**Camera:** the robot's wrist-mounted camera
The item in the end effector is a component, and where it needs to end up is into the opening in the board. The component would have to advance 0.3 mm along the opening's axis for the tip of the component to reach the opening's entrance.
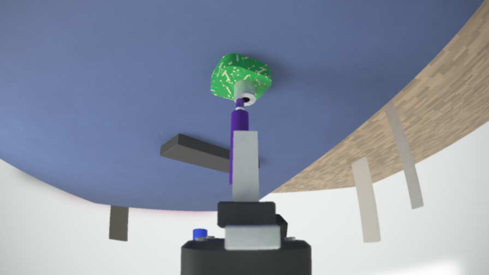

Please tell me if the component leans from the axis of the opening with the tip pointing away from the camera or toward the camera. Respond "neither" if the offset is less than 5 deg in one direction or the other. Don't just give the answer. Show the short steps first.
If it were straight, the component would be seen about 54° from end-on
It's seen about 54° from end-on
Its tail end leans 54 - 54 = 0°
Answer: neither

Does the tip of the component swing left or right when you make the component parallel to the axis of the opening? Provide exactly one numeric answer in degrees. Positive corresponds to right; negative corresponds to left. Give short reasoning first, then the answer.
Tip at (240, 100)
20 mm back along its center line: (239, 127)
If it were straight, that would be at (241, 127)
The difference has a component of 1.7 px left
At about 1.68 px/mm, that's 1.7 / 1.68 = 1.0 mm
Its tail end leans asin(1.0 / 20) = 3° that way, so its tip points right
Answer: -3

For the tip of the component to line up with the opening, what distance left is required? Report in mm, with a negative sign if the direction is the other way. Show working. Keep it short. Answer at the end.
Tip at (240, 100), opening at (245, 99)
Gap along the axis ≈ 0.3 mm
Pushed straight in, it lands at (240, 100)
Its miss has a component of 5.1 px left
Scale that way ≈ 1.56 px/mm
Offset = 5.1 / 1.56 = 3.3 mm
Answer: -3.3

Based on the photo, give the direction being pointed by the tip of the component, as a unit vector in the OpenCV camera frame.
[0.00, -0.90, 0.43]

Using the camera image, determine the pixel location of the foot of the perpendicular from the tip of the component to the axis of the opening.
(245, 100)
